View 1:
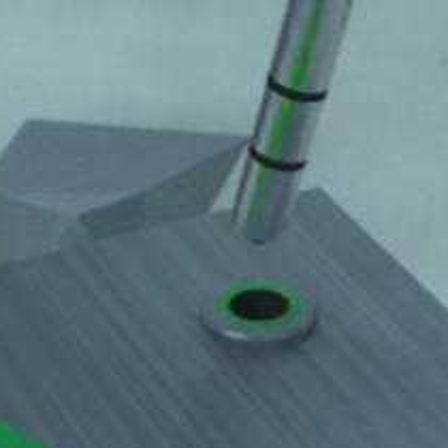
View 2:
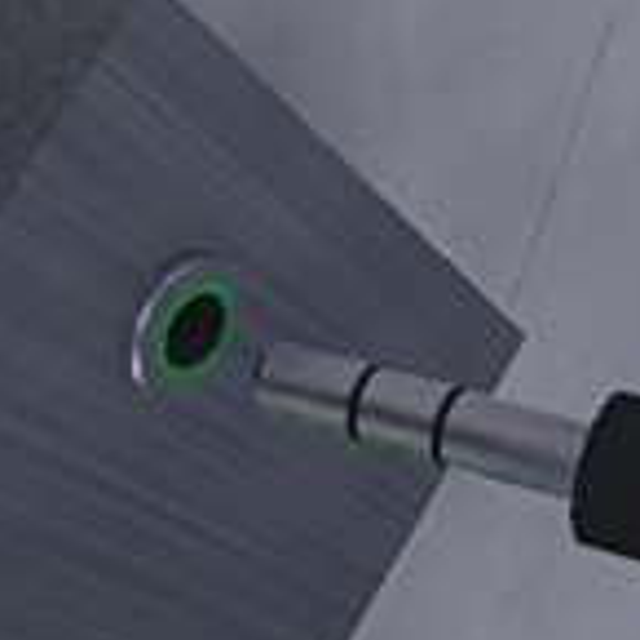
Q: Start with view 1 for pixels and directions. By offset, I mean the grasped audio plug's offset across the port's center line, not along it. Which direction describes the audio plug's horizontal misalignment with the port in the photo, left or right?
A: Left

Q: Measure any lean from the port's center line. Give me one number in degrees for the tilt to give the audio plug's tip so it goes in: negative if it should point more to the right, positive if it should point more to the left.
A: -13°

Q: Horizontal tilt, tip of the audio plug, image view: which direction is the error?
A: Left

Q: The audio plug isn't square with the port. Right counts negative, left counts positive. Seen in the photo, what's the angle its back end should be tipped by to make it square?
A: 13°
